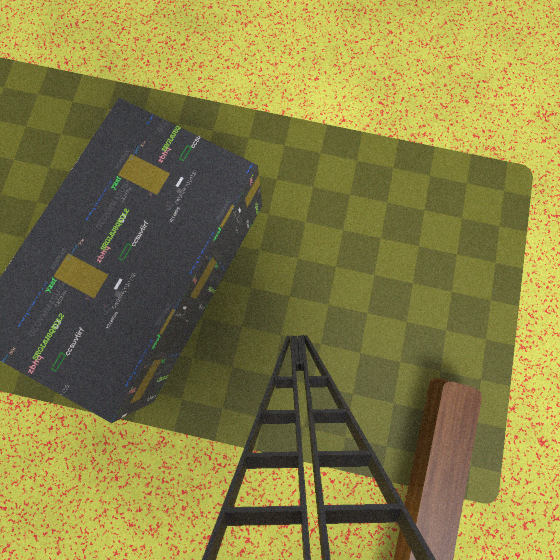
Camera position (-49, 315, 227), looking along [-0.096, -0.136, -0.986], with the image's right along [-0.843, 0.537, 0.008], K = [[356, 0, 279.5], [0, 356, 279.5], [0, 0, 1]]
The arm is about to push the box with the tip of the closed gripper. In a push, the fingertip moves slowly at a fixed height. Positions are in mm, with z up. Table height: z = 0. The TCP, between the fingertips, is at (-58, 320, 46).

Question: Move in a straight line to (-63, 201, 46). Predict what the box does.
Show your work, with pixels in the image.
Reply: The push goes from (297, 338) to (186, 147).
In the image, it goes mostly up.
The center of mass is at (137, 260). Projected to the push's height, it's at (124, 253).
The push's line passes right of the center of mass.
Pushing up, right of the center of mass, turns it counterclockwise.
Answer: It slides, and turns counterclockwise by about 30° (seen from above).

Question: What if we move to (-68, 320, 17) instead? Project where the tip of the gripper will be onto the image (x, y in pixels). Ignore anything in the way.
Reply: (309, 329)

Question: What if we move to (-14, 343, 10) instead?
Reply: (252, 414)
